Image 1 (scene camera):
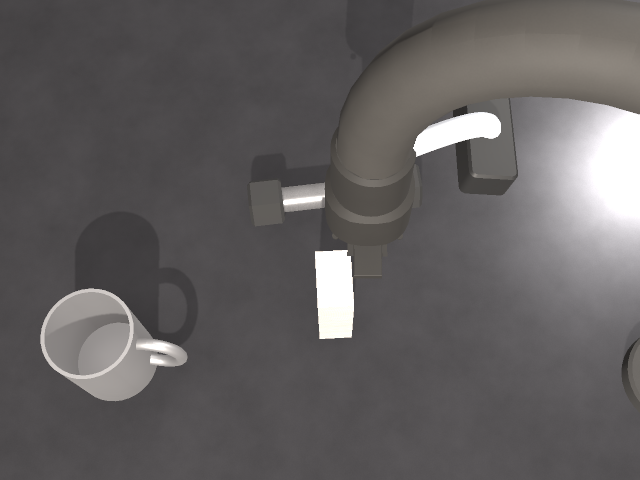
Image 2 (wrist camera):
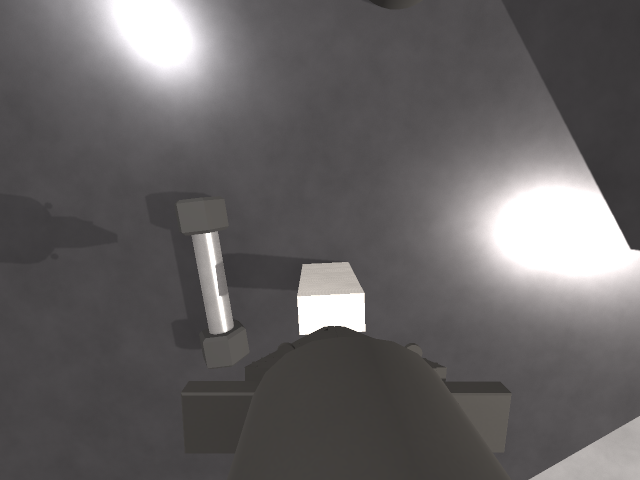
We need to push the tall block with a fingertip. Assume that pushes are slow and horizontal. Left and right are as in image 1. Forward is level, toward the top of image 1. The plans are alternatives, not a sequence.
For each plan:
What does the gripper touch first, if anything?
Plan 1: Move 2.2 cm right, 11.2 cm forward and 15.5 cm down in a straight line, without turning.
The dumbbell
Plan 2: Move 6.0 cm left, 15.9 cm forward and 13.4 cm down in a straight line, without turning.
Nothing
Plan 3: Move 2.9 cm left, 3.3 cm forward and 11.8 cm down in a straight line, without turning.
The tall block
